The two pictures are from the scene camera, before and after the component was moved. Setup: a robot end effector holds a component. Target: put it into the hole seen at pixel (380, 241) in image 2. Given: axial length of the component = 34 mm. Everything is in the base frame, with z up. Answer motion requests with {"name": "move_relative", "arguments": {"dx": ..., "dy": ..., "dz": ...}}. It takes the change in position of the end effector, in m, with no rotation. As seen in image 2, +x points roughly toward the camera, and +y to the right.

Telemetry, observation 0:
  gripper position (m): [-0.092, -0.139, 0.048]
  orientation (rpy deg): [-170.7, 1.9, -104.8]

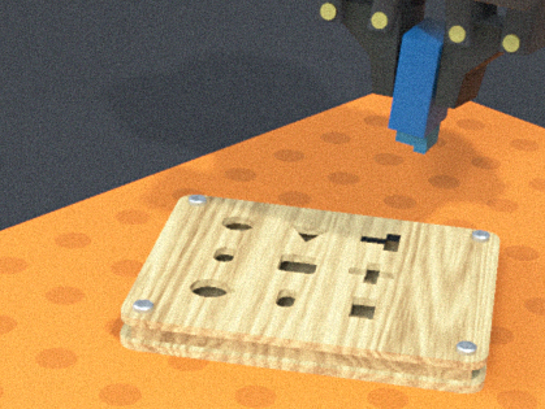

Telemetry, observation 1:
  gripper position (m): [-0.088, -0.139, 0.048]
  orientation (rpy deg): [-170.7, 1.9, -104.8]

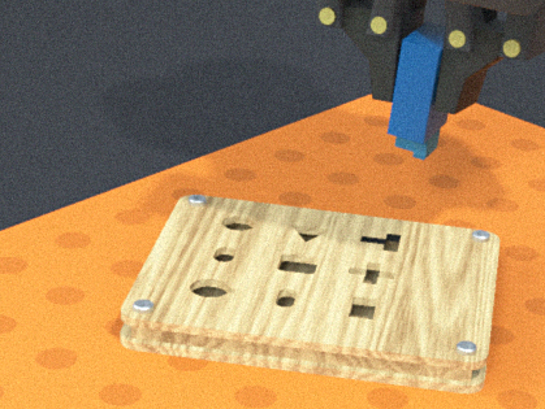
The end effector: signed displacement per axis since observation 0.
[0.004, 0.000, 0.000]
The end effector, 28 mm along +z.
{"name": "move_relative", "arguments": {"dx": 0.000, "dy": 0.000, "dz": 0.028}}
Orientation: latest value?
[-170.7, 1.9, -104.8]
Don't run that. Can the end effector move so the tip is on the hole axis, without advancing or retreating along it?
{"name": "move_relative", "arguments": {"dx": 0.011, "dy": -0.006, "dz": 0.000}}
